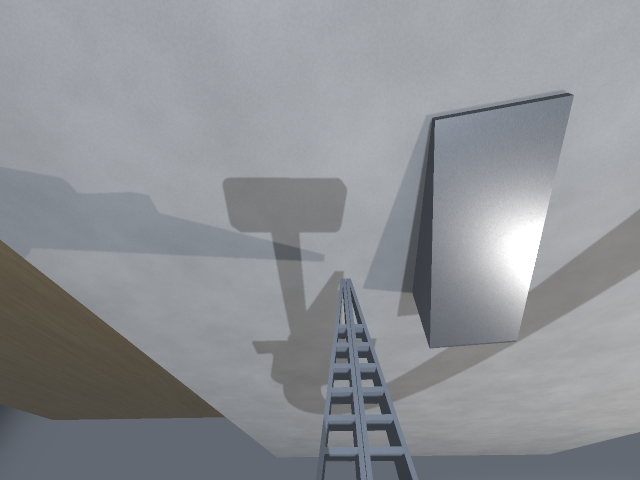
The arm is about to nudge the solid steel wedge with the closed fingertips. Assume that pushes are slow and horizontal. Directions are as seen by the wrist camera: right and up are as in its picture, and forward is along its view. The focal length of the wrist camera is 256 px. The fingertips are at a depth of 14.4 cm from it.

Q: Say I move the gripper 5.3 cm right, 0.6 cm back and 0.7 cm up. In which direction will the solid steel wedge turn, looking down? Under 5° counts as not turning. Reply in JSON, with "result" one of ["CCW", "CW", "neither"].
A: {"result": "neither"}

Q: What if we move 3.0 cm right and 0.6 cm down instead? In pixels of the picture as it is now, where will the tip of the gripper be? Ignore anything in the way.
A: (399, 292)

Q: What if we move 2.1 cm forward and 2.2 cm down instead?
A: (342, 311)

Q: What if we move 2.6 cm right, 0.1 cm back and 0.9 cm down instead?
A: (392, 298)
